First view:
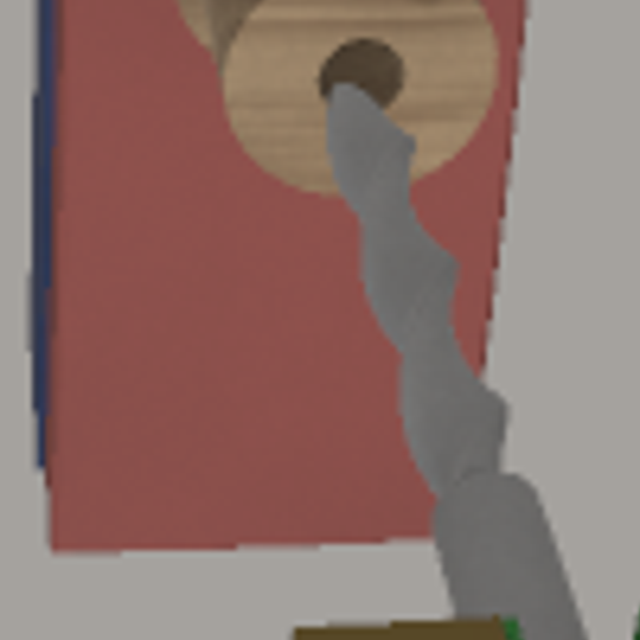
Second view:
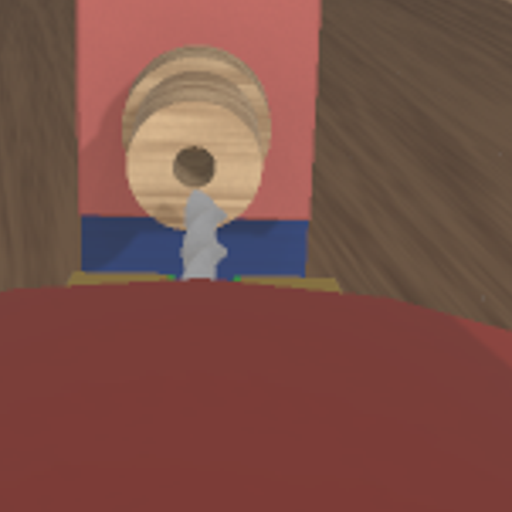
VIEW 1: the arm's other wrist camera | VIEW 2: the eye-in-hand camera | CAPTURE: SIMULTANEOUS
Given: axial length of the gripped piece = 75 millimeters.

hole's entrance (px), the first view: (361, 78)
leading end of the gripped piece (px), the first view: (360, 113)
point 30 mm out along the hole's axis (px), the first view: (441, 322)
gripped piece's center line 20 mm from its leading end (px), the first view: (414, 282)
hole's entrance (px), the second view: (194, 167)
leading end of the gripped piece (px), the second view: (205, 206)
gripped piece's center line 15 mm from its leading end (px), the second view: (204, 243)
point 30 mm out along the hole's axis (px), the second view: (190, 237)
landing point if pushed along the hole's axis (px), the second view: (206, 185)
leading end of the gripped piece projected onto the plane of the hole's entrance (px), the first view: (339, 45)
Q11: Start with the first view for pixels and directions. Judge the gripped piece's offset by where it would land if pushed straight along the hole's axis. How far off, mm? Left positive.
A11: 1 mm
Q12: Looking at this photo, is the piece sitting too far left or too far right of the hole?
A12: It's sitting too far left.
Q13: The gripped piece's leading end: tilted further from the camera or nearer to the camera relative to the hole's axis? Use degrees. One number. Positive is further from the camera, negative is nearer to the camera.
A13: 0.0
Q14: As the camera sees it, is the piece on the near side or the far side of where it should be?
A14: the near side
